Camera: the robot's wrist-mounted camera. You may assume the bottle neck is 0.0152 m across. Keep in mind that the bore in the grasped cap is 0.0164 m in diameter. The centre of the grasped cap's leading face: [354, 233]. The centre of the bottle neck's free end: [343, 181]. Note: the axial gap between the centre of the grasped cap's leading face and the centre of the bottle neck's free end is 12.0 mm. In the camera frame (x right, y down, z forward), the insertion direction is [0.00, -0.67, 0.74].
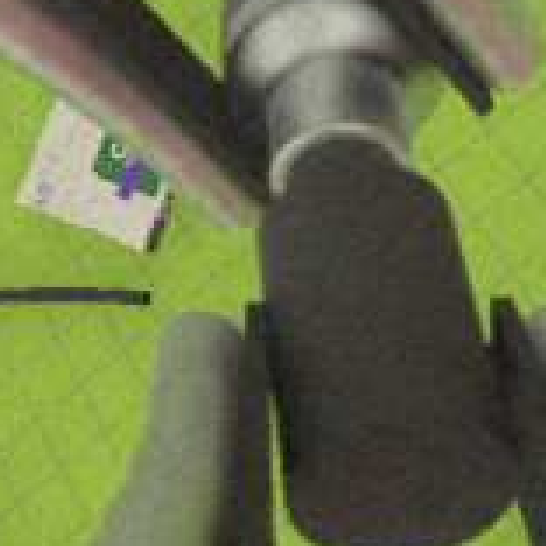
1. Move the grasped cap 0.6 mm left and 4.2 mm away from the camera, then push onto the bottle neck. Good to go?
No. Tilt the grasped cap's rear end 4° left, pivoting on its leading end. Then make that move, and guide it straight on.
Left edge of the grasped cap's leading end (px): [256, 246]
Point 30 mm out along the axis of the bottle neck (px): [364, 412]
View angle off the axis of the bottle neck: 43°
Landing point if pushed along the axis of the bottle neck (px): [347, 150]
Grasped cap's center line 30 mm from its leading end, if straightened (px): [378, 499]
